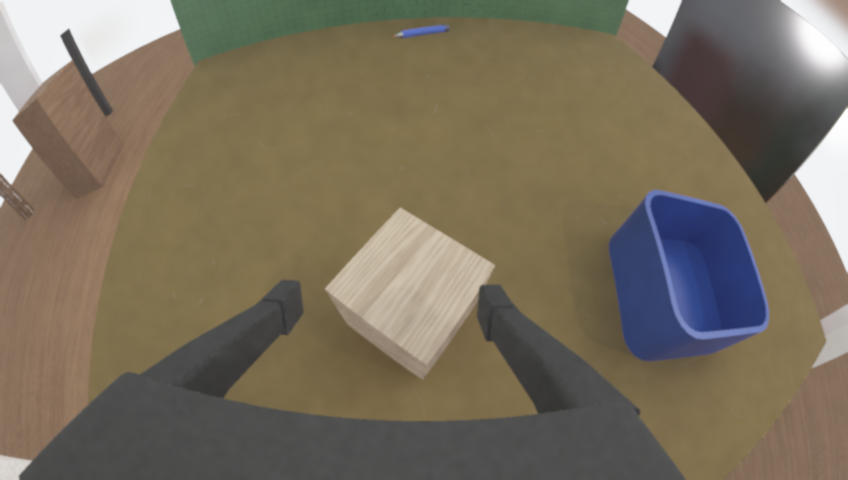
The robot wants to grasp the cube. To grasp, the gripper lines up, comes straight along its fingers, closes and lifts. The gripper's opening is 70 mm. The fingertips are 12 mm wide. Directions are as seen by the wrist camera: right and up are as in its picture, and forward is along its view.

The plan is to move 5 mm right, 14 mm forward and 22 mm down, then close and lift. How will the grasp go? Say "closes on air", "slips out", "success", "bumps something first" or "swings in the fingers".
slips out
